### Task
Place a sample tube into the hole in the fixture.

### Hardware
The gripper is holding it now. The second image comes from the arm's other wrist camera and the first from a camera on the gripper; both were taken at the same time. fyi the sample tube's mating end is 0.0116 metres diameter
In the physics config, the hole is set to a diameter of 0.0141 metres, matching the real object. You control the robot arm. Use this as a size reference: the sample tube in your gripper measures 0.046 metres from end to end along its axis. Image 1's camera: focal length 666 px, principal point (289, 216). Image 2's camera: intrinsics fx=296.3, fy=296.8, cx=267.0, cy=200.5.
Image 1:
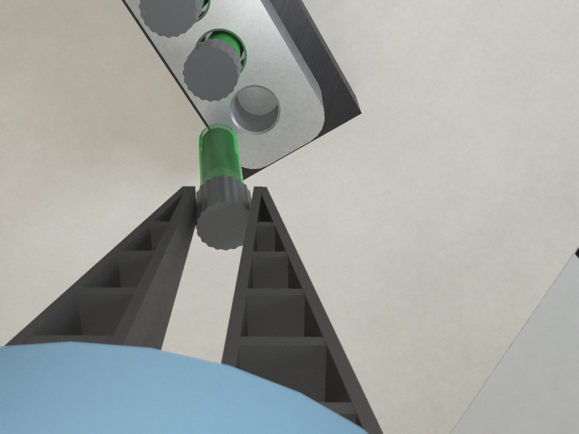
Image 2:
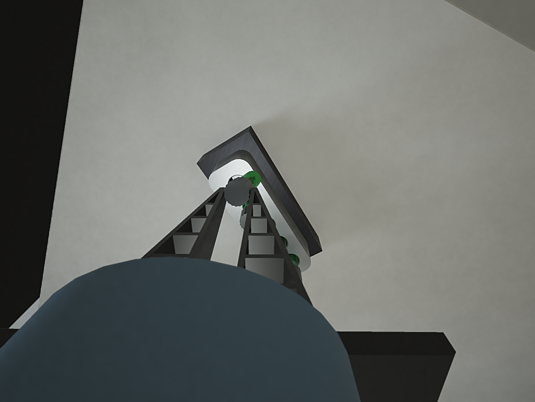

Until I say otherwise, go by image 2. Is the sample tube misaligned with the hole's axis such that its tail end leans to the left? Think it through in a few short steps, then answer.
Tip at (252, 178)
30 mm back along its center line: (243, 187)
If it were straight, that would be at (250, 196)
The difference has a component of 8.8 px to the left
At about 1.69 px/mm, that's 8.8 / 1.69 = 5.2 mm
Its tail end leans asin(5.2 / 30) = 10° that way, so its tip points to the right
Final answer: yes

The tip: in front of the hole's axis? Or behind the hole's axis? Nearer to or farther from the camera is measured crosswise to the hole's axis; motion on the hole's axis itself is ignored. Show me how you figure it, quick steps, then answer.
Image 2: tip at (252, 178), hole at (238, 184)
Image 1: tip at (218, 139), hole at (255, 110)
Let g be the gap along the axis, d the offset away from image 2's camera, and s the offset to the right in image 2
s ≈ 9.0 mm
In image 2 it looks -6.7 mm out along the axis: 0.37 g + 0.93 d - 0.05 s = -6.7
In image 1 it looks 11.0 mm out along the axis: 0.27 g - 0.96 d - 0.01 s = 11.0
Solving: g = 7.1 mm, d = -9.6 mm
Final answer: in front

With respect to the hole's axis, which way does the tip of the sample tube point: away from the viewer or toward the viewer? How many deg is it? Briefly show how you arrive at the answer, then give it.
Tip at (252, 178)
30 mm back along its center line: (243, 187)
If it were straight, that would be at (250, 196)
The difference has a component of 6.3 px toward the viewer
At about 1.56 px/mm, that's 6.3 / 1.56 = 4.0 mm
Its tail end leans asin(4.0 / 30) = 8° that way, so its tip points away from the viewer
Final answer: away, 8°
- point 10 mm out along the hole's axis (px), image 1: (253, 119)
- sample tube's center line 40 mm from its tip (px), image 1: (224, 213)
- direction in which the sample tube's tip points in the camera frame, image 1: [-0.13, -0.56, 0.82]
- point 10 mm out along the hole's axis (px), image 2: (236, 190)
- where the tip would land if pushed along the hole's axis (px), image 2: (253, 175)
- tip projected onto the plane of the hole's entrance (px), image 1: (220, 133)
